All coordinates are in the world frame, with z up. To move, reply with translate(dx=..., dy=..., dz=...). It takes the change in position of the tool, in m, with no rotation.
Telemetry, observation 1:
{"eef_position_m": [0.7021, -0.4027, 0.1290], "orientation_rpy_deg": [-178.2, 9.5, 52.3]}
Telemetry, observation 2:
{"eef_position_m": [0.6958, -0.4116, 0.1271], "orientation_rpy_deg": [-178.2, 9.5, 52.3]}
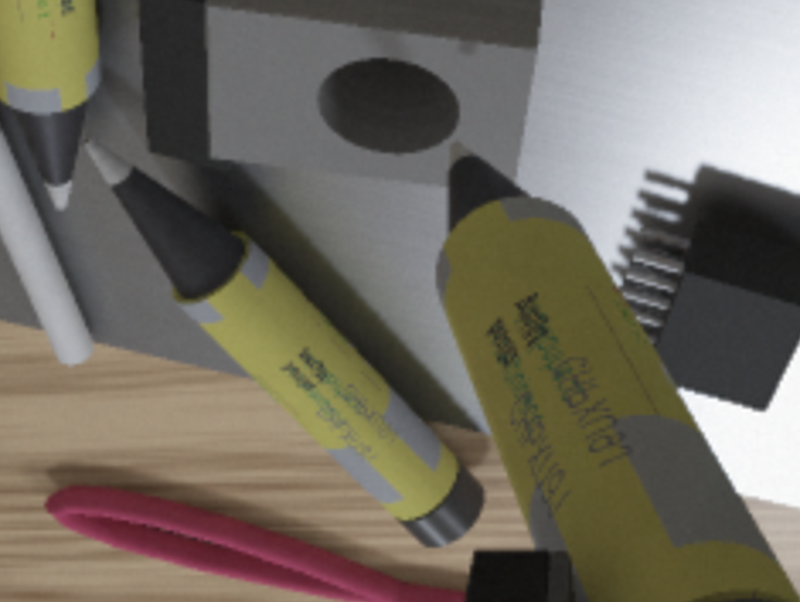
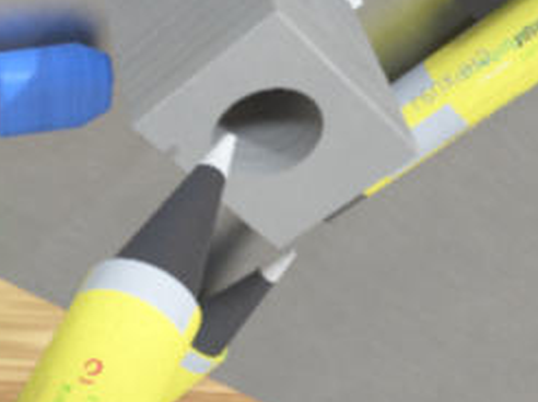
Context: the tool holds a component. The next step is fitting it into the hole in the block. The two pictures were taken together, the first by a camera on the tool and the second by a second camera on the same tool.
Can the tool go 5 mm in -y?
translate(dx=0.0000, dy=-0.0050, dz=0.0000)
